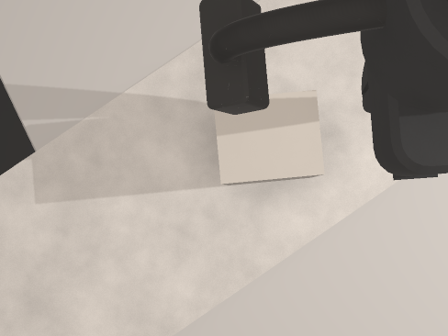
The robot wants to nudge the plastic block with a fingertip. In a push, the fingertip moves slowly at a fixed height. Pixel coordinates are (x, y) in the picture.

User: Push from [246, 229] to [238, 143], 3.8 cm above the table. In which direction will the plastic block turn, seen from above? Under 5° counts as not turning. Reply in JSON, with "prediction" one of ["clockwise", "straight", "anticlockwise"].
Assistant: {"prediction": "clockwise"}
